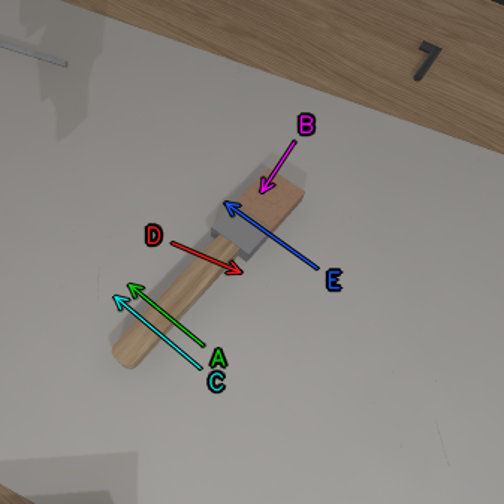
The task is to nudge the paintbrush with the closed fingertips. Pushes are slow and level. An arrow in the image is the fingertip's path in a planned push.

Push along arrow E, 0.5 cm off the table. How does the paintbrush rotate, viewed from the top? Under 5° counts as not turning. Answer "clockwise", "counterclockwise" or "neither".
counterclockwise
